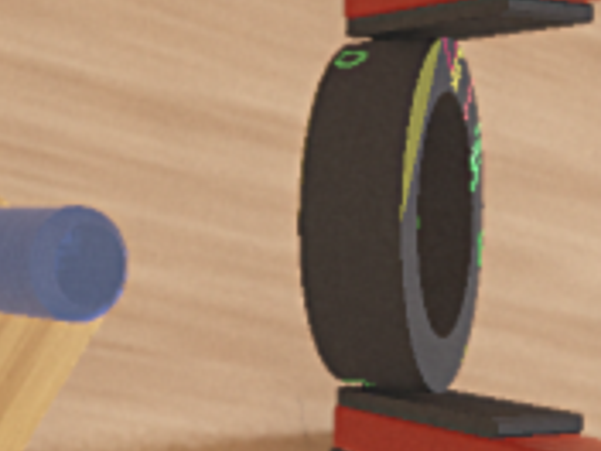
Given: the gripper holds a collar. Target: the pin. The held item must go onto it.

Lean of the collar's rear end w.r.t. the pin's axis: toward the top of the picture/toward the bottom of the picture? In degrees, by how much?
down, 1°
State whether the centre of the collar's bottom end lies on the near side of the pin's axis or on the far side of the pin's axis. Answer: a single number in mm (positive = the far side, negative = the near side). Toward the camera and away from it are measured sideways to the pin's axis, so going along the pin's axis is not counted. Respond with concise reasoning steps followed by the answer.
Leading end at (351, 212), pin at (89, 264)
Gap along the axis ≈ 19.8 mm
Pushed straight on, it lands at (222, 213)
Its miss has a component of 131.8 px to the far side
Scale that way ≈ 7.23 px/mm
Offset = 131.8 / 7.23 = 18.2 mm
So: 18.2
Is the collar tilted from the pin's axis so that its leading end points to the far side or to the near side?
near side
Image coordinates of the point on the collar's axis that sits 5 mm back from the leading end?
(403, 213)
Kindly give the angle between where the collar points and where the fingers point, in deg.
31°
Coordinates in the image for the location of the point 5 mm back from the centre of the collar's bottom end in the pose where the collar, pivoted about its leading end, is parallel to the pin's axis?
(390, 212)
